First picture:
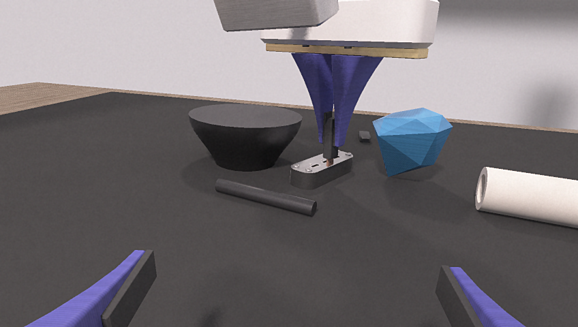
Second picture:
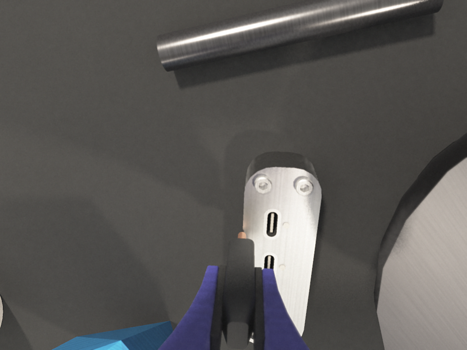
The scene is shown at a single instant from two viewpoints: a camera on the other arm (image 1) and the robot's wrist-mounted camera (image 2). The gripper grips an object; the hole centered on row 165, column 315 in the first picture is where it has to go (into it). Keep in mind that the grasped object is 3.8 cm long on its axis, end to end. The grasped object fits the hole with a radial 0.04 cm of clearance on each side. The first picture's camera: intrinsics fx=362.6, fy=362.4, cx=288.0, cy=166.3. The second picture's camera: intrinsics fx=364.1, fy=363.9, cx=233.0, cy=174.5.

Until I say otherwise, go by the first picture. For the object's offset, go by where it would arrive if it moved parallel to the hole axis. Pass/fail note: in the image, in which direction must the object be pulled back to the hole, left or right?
Left

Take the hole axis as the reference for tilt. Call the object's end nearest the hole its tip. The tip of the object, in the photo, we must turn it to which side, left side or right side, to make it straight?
left
